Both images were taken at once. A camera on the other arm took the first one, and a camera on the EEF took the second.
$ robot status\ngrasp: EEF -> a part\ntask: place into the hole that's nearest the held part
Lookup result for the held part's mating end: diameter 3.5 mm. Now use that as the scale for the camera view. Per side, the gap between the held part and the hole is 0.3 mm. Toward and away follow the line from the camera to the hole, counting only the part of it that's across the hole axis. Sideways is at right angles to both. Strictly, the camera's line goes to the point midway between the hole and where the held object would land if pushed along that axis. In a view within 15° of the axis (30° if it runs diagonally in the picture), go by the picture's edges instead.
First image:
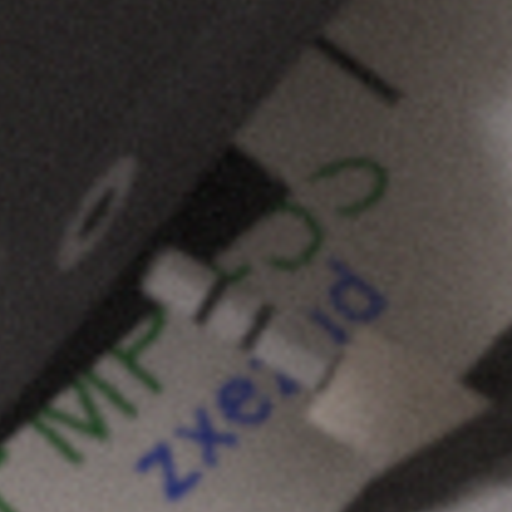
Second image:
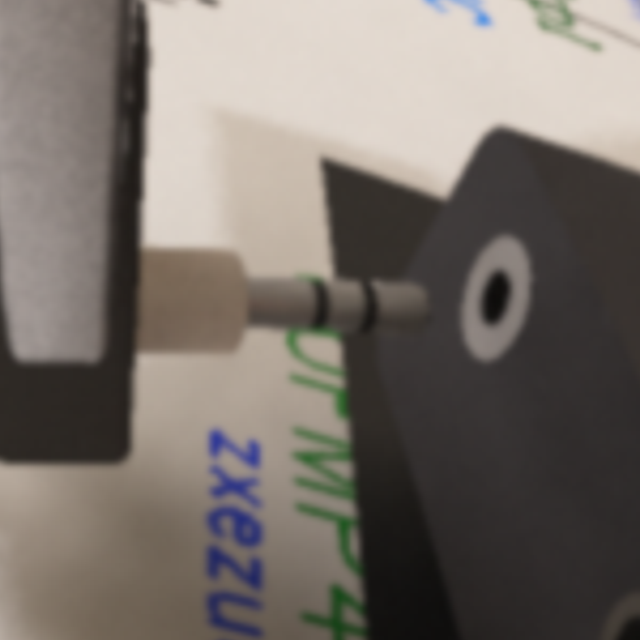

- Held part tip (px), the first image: [150, 265]
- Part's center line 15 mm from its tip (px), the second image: [214, 301]
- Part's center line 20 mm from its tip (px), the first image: [414, 420]
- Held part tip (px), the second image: [423, 310]
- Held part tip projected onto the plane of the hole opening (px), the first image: [94, 230]
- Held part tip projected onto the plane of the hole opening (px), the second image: [481, 325]
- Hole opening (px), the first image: [96, 212]
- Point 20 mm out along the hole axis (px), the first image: [353, 373]
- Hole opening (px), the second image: [496, 298]
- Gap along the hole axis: 0.46 cm
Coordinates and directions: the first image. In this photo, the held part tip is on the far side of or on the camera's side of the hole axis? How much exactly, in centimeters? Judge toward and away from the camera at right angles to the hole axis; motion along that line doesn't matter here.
Far side, 0.22 cm
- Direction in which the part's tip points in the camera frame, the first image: [-0.84, -0.51, 0.19]
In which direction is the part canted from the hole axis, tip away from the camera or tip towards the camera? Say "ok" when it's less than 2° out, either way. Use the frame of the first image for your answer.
Towards
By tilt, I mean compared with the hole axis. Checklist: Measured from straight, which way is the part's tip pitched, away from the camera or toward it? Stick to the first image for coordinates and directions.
The tip is pitched 9° toward the camera.
